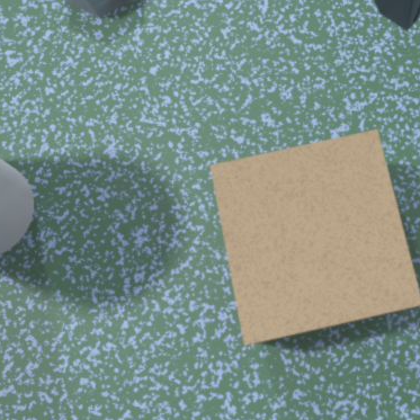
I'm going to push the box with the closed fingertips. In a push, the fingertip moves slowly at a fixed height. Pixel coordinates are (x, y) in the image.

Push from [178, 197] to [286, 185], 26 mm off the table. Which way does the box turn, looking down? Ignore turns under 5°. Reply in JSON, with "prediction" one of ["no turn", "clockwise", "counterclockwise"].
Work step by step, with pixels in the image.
In the image, it goes mostly right.
The center of mass is at [315, 241]. Projected to the push's height, it's at [314, 237].
The push's line passes above the center of mass.
Pushing right, above the center of mass, turns it clockwise.
Answer: {"prediction": "clockwise"}
